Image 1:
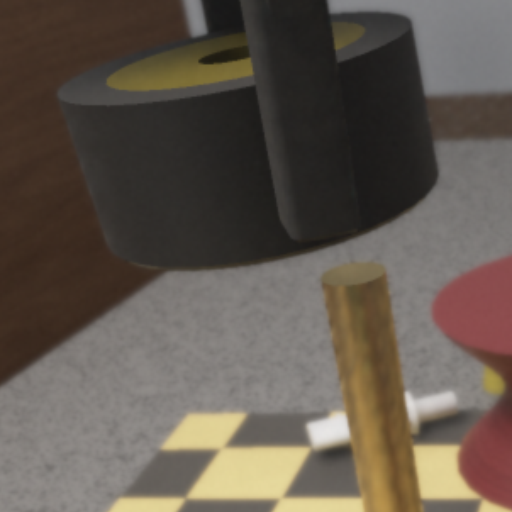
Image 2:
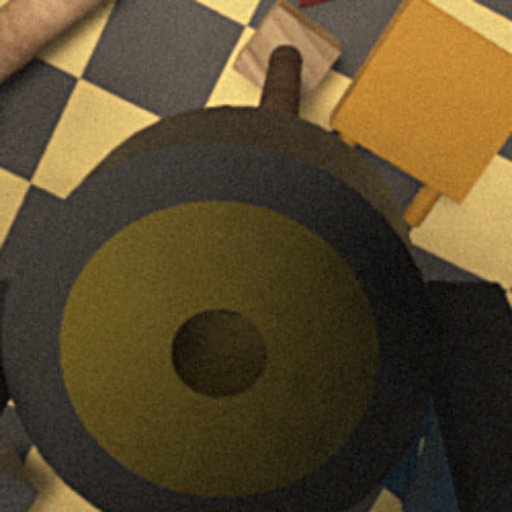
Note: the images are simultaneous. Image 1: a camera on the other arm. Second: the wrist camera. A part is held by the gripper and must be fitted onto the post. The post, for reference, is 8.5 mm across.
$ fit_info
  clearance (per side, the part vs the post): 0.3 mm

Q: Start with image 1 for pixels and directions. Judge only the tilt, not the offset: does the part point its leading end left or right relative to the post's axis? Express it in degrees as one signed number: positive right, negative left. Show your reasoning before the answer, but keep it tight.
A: Leading end at (276, 207)
10 mm back along its center line: (255, 126)
If it were straight, that would be at (259, 125)
The difference has a component of 4.4 px left
At about 8.59 px/mm, that's 4.4 / 8.59 = 0.5 mm
Its back end leans asin(0.5 / 10) = 3° that way, so its leading end points right
Answer: 3

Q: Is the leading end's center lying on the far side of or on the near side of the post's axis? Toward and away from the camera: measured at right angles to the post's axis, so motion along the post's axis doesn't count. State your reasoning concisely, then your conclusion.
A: Image 1: leading end at (276, 207), post at (353, 273)
Image 2: leading end at (236, 278), post at (249, 300)
Let g be the gap along the axis, d the offset away from image 1's camera, and s the offset to the right in image 1
s ≈ -7.9 mm
In image 1 it looks 9.3 mm out along the axis: 0.94 g + 0.33 d + 0.01 s = 9.3
In image 2 it looks -1.8 mm across the axis (right is positive): 1.0 d + 0.03 s = -1.8
Solving: g = 10.5 mm, d = -1.6 mm
Answer: Near side

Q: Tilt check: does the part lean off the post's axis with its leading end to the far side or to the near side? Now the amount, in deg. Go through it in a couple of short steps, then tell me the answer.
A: If it were straight, the part would be seen about 74° from end-on
It's seen about 74° from end-on
Its back end leans 74 - 74 = 0°
Answer: 0°

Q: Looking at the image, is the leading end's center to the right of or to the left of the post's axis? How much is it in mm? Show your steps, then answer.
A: Leading end at (276, 207), post at (353, 273)
Gap along the axis ≈ 10.5 mm
Pushed straight on, it lands at (292, 288)
Its miss has a component of 62.7 px left
Scale that way ≈ 7.9 px/mm
Offset = 62.7 / 7.9 = 7.9 mm
Answer: Left, 7.9 mm
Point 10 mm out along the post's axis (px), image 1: (340, 197)
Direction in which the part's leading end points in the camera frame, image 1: [0.16, 0.86, 0.49]
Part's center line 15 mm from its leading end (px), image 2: (222, 338)
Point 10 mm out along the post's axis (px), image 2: (243, 340)
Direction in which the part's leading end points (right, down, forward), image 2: [0.01, -0.19, 0.98]
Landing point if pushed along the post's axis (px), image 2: (243, 241)

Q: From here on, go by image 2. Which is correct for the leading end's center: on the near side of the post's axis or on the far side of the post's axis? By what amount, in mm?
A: Near side, 7.8 mm

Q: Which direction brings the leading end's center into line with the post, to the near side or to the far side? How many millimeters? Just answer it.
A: Far side, 7.8 mm
